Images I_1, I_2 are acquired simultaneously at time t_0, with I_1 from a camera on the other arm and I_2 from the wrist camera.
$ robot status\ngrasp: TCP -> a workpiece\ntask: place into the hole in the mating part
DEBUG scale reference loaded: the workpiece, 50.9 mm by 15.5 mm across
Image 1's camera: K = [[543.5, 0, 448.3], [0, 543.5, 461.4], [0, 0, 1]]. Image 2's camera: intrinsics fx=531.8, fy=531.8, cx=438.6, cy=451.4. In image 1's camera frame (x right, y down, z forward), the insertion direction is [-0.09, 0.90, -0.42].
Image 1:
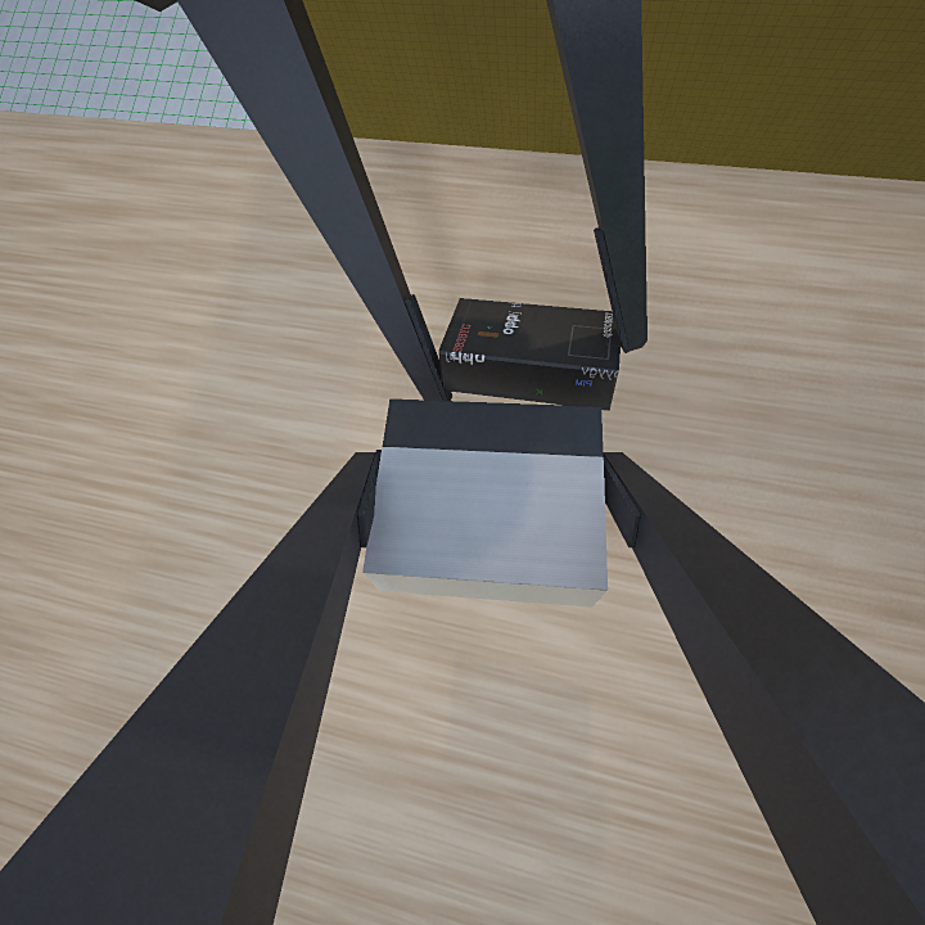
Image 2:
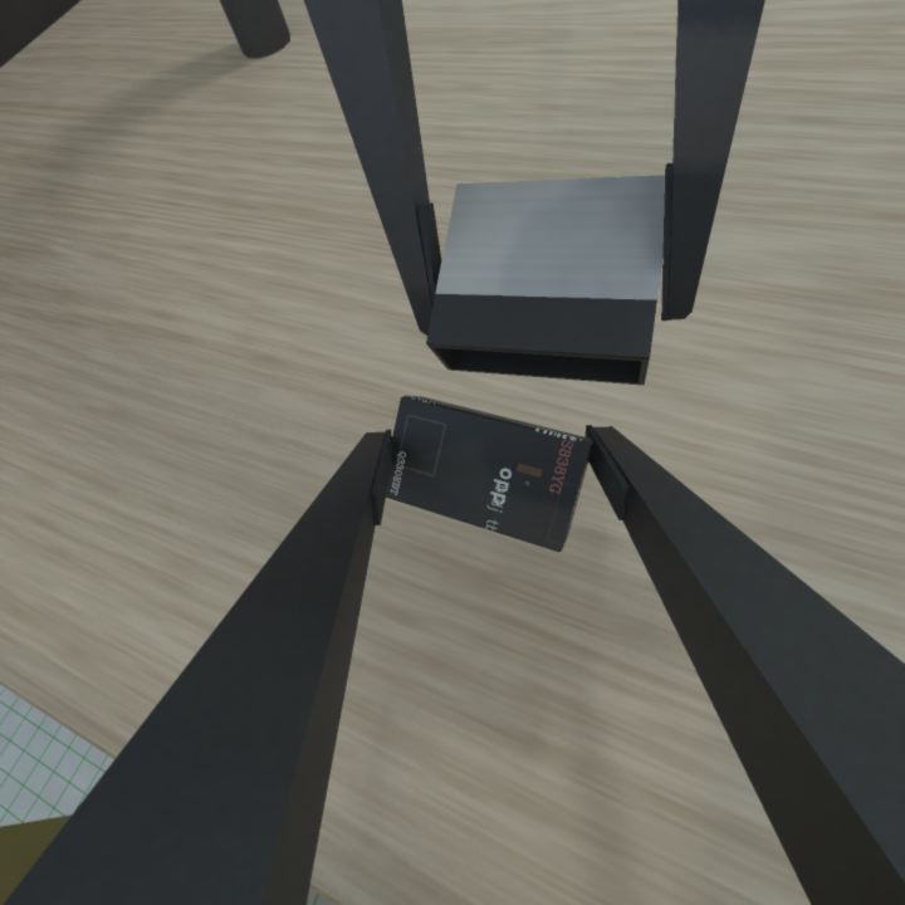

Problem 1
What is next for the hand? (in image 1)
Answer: Swing the workpiece's rear end 8 degrees to the left and 15 degrees toward the viewer, pivoting on its leading end. Shift the workpiece 8.1 mm to the left and 2.1 mm toward the viewer. Then guide it straight in.
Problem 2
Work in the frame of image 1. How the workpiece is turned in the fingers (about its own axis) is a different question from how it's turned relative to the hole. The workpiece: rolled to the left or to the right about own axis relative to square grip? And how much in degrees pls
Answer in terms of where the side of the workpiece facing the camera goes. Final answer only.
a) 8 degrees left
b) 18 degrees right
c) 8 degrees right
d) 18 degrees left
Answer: b
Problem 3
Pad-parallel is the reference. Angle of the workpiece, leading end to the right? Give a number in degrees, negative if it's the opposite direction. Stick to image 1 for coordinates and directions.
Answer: -14
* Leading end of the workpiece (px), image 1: [524, 382]
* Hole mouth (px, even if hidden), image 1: [493, 420]
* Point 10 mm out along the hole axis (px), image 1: [495, 390]
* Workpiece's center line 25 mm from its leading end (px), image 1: [536, 331]
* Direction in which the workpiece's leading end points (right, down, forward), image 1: [-0.24, 0.75, -0.62]
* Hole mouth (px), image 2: [535, 365]
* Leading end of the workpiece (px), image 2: [497, 416]
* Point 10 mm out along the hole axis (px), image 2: [529, 401]
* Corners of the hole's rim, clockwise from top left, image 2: [433, 347], [641, 361], [638, 383], [450, 369]
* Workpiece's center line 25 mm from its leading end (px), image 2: [476, 505]
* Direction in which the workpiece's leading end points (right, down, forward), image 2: [0.22, -0.96, -0.15]
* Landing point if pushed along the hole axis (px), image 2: [506, 366]
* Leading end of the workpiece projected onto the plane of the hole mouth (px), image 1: [522, 425]
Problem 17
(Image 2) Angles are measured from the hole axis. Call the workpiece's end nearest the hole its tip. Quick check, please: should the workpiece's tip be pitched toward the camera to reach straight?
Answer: No
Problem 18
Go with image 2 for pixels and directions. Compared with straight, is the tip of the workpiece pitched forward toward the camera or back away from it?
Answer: The tip is pitched forward toward the camera.
